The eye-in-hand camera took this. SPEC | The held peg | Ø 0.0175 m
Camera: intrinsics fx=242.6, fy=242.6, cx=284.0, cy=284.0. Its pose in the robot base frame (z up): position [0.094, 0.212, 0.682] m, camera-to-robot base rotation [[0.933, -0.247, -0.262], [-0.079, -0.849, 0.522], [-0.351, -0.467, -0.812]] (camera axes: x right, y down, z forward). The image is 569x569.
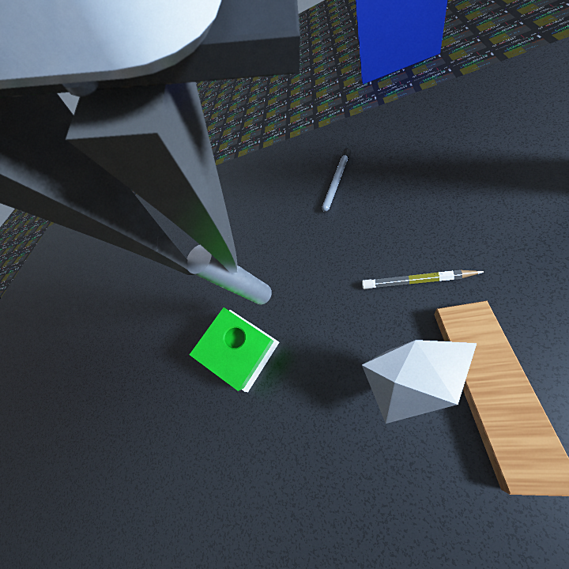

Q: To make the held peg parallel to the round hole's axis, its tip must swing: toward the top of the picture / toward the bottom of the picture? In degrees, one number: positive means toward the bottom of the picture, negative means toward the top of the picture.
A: -1

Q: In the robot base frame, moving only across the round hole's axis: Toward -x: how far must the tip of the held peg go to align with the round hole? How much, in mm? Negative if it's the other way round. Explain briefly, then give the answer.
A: Move to the right ≈ -26.7 mm, along [0.95, -0.09, -0.30]
Move toward the bottom of the picture ≈ 32.3 mm, along [-0.15, -0.97, -0.19]
x: -26.7 × 0.95 + 32.3 × -0.15 = -30.2 mm
Final answer: +30.2

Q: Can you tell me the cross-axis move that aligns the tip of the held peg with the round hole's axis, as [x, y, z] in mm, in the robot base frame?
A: [-30.3, -28.9, 1.8]

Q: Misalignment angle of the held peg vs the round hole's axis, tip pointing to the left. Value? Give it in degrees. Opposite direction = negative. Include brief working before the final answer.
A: Tip at (261, 294)
50 mm back along its center line: (224, 273)
If it were straight, that would be at (250, 272)
The difference has a component of 27.1 px to the left
At about 1.58 px/mm, that's 27.1 / 1.58 = 17.2 mm
Its tail end leans asin(17.2 / 50) = 20° that way, so its tip points to the right
Final answer: -20

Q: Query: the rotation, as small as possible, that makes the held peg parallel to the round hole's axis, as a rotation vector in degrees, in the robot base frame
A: [4, 19, 4]

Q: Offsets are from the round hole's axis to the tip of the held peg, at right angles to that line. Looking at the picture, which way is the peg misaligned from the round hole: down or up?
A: Up

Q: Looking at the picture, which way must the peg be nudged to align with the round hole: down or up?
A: Down

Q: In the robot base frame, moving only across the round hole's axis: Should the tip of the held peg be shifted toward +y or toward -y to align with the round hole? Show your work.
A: Move to the right ≈ -26.7 mm, along [0.95, -0.09, -0.30]
Move toward the bottom of the picture ≈ 32.3 mm, along [-0.15, -0.97, -0.19]
y: -26.7 × -0.09 + 32.3 × -0.97 = -28.9 mm
Final answer: -y

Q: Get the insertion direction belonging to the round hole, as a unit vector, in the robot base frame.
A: [-0.27, 0.23, -0.93]
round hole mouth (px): (234, 337)
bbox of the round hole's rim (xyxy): [224, 327, 244, 348]
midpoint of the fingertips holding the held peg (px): (213, 271)
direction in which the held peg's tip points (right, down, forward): [0.39, 0.30, 0.87]

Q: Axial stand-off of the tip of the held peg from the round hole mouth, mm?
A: Unclear at this size: probably 20 to 43 mm. A closer look would settle it.
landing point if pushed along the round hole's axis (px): (265, 301)
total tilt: 20°
